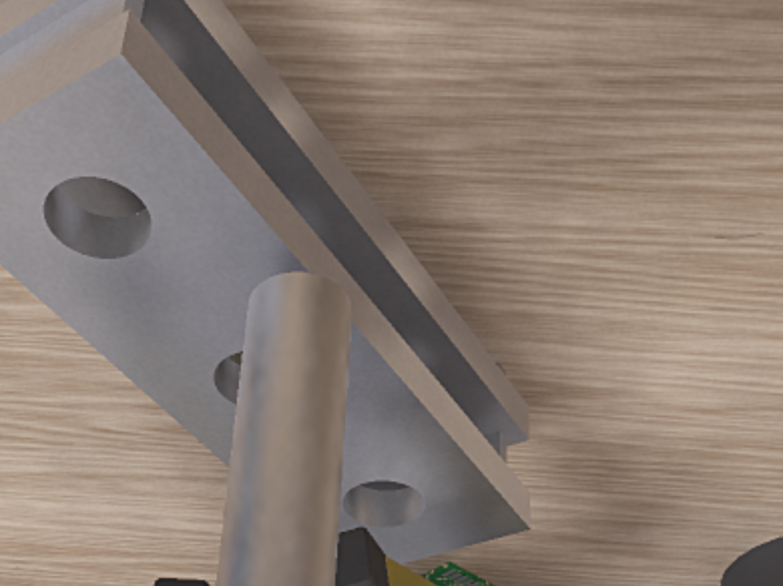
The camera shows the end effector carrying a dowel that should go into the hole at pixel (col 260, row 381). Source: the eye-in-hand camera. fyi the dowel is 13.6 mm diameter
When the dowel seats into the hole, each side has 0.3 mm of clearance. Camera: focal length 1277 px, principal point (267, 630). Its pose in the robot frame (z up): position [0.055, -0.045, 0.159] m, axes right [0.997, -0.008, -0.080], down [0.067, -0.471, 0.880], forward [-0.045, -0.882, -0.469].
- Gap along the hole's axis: 7.2 mm
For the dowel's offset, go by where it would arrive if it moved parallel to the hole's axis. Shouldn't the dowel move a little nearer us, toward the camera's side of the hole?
No
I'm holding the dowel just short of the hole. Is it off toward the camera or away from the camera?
It's off toward the camera.
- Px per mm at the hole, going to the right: 6.6
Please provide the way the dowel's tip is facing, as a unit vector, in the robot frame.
[0.00, 0.00, -1.00]
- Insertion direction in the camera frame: [0.08, -0.88, 0.47]
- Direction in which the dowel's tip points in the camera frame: [0.08, -0.88, 0.47]
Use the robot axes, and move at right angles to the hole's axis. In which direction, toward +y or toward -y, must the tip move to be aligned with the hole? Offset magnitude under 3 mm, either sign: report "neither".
-y
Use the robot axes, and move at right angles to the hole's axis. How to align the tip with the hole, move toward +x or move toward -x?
-x
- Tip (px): (301, 298)
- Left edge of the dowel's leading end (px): (265, 294)
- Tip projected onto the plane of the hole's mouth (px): (305, 257)
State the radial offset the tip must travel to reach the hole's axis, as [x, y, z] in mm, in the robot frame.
[-6.3, -26.3, 0.0]
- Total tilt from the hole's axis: 0°
